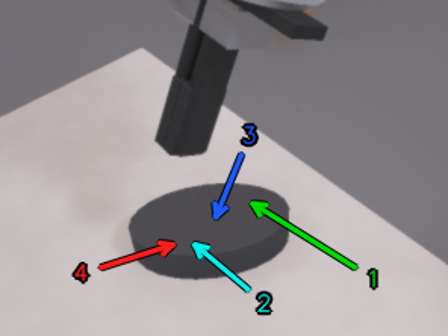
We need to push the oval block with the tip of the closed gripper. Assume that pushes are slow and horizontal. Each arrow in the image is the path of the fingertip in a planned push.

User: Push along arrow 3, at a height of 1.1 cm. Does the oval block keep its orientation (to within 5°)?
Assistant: Yes
